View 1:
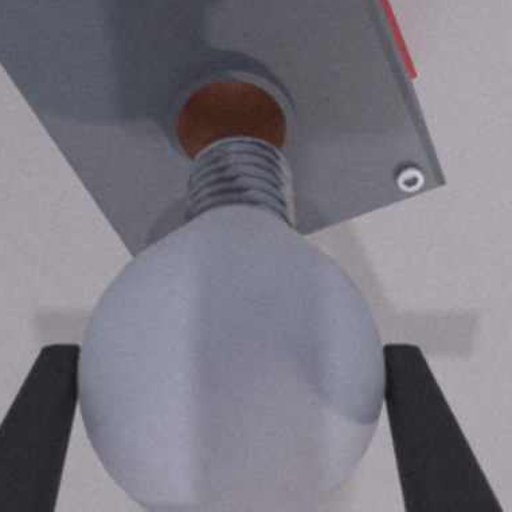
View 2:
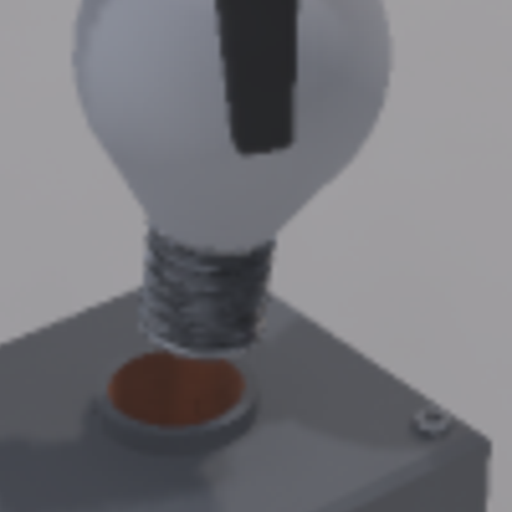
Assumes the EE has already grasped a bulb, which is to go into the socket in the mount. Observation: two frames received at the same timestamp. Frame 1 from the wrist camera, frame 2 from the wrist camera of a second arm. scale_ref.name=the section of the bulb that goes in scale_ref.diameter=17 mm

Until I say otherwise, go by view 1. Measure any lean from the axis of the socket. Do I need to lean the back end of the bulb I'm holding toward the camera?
Yes.

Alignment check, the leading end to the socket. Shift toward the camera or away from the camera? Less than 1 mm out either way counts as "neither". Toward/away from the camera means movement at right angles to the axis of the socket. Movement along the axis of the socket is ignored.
toward

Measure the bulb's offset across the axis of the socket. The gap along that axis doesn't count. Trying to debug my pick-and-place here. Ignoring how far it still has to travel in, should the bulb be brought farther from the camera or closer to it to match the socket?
Closer

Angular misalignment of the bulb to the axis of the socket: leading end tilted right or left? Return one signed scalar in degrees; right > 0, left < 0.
1

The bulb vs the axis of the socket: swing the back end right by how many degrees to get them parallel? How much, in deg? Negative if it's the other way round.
1

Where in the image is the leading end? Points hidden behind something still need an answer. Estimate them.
[241, 174]

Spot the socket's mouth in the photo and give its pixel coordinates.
[231, 129]

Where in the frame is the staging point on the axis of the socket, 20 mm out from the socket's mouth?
[229, 197]

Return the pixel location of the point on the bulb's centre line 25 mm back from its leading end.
[236, 289]

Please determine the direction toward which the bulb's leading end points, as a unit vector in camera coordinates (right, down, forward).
[-0.01, -0.66, 0.76]

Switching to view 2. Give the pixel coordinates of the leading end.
[200, 327]

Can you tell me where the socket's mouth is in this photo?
[176, 387]

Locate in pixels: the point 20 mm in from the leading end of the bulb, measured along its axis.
[216, 194]

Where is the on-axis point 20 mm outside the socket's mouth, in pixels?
[171, 257]

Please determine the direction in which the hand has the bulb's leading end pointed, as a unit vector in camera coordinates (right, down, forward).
[-0.11, 0.81, 0.58]

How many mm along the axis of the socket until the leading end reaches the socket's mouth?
7.8 mm

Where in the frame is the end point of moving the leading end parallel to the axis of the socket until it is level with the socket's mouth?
[202, 376]

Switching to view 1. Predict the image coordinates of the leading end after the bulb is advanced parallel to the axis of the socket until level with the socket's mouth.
[241, 149]

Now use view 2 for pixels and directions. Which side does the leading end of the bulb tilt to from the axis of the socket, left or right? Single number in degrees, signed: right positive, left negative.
-7

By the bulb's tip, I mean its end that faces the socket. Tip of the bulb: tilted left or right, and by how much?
Left by 7°
